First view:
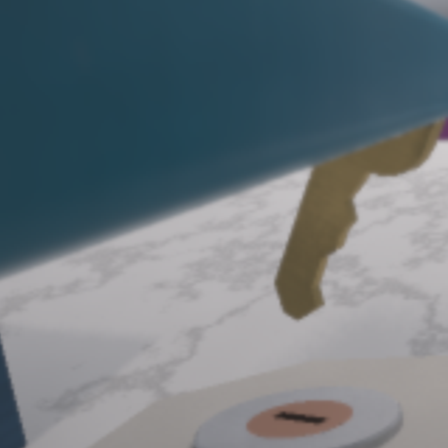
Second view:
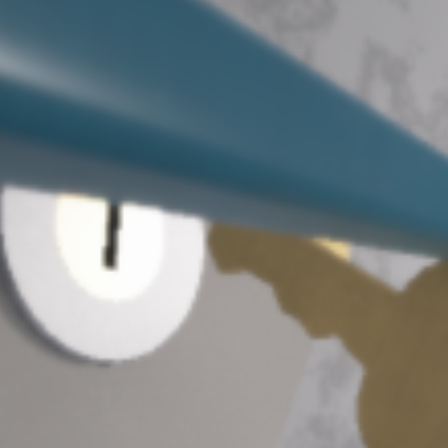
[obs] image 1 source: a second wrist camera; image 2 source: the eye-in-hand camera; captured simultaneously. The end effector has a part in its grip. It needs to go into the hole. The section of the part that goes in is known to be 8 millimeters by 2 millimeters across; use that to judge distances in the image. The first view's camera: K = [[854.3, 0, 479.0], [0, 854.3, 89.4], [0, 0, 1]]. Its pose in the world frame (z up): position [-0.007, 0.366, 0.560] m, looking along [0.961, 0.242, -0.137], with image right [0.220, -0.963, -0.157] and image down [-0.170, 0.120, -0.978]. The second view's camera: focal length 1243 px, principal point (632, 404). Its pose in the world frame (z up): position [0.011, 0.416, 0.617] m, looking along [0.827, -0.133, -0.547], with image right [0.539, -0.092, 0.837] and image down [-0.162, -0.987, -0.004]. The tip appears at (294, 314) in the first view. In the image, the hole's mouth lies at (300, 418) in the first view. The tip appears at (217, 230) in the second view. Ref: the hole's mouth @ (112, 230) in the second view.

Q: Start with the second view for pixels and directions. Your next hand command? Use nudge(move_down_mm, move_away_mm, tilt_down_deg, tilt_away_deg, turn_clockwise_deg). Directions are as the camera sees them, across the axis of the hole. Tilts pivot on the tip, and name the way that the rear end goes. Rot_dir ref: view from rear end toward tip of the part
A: nudge(-0.5, 0.8, -27, 8, 6)
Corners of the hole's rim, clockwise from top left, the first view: (271, 417), (282, 412), (330, 419), (319, 424)
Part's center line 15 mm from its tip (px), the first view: (329, 214)
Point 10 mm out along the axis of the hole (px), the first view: (296, 342)
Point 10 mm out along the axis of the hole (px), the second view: (190, 227)
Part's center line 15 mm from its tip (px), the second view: (326, 299)
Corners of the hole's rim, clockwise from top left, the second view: (107, 188), (123, 194), (117, 272), (100, 268)
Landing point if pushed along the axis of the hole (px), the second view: (106, 235)
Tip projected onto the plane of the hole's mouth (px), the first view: (301, 420)
